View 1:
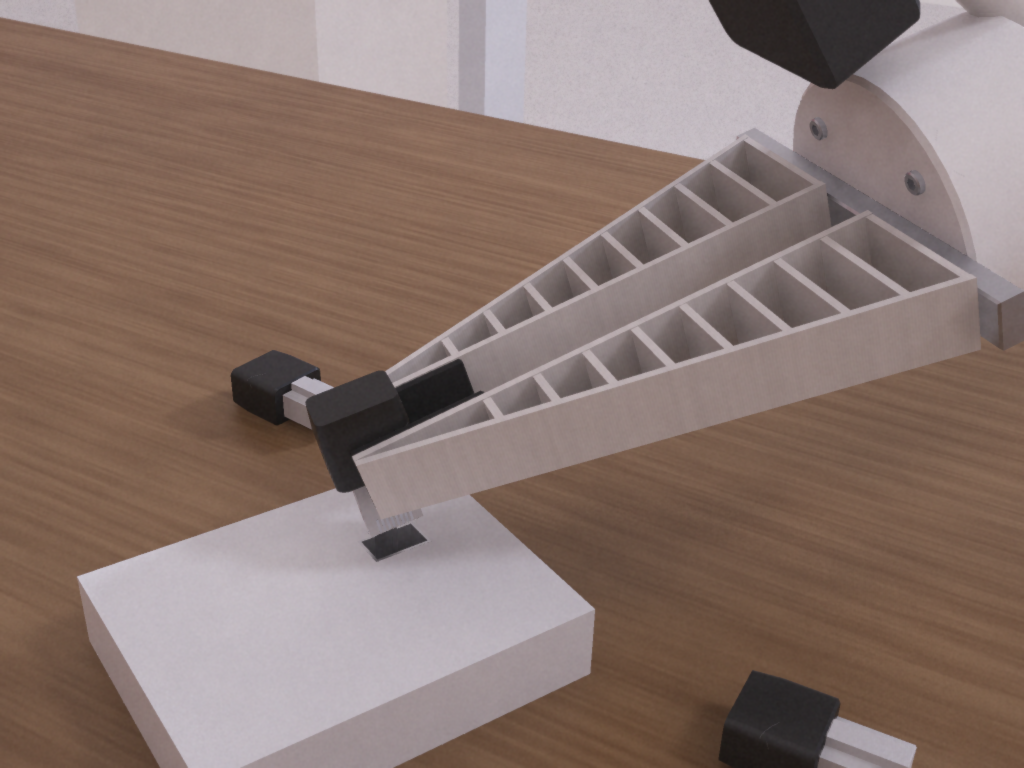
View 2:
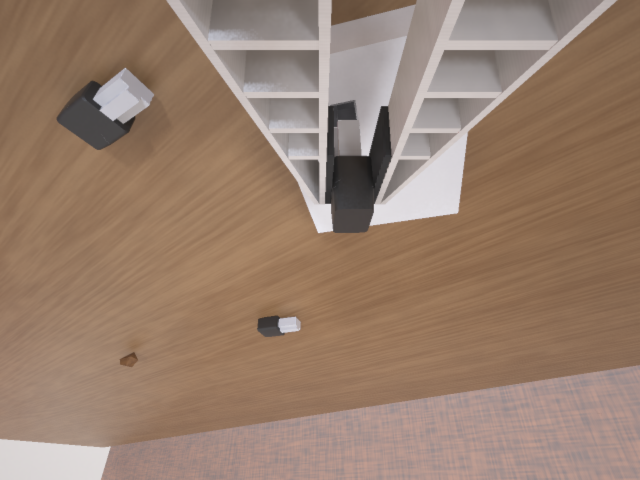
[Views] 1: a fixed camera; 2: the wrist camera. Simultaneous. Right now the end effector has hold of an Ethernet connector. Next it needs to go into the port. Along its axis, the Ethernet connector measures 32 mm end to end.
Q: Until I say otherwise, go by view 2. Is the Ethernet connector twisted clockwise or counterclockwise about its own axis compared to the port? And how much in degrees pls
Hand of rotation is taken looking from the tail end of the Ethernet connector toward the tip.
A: clockwise, 13.4 degrees
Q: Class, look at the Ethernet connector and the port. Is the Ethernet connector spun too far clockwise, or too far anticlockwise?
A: clockwise
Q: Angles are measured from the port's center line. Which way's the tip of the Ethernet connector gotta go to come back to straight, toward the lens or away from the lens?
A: Away
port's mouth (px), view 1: [394, 541]
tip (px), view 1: [393, 518]
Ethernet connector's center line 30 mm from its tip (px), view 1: [353, 406]
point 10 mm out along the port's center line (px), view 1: [393, 502]
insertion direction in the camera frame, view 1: [-0.02, 0.86, 0.51]
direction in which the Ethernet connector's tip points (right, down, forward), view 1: [0.20, 0.79, 0.58]
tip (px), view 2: [347, 131]
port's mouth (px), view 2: [346, 119]
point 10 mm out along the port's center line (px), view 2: [347, 138]
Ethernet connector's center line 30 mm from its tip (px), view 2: [351, 214]
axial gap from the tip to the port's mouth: 0.61 cm
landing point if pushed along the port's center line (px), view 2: [346, 119]
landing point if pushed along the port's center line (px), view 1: [393, 541]
